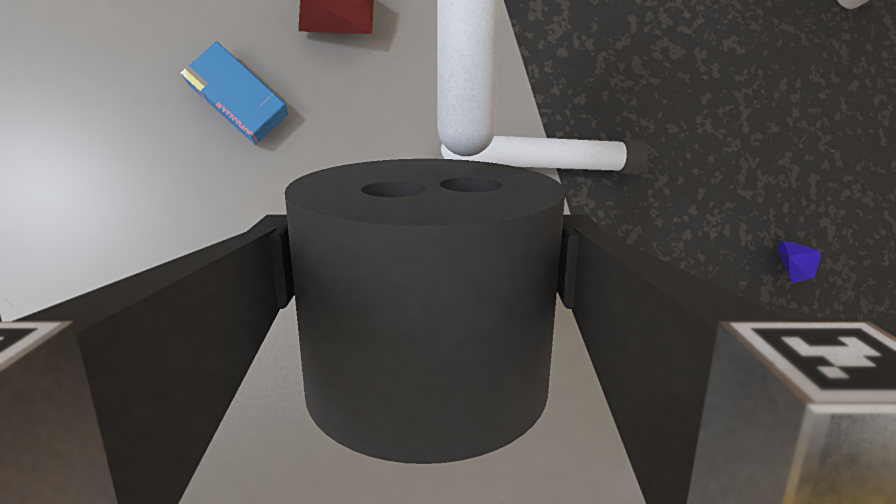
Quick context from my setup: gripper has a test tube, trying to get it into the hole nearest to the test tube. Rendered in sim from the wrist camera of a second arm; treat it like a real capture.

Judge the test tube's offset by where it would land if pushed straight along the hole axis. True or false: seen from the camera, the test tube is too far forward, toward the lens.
False
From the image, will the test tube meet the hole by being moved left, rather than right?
No
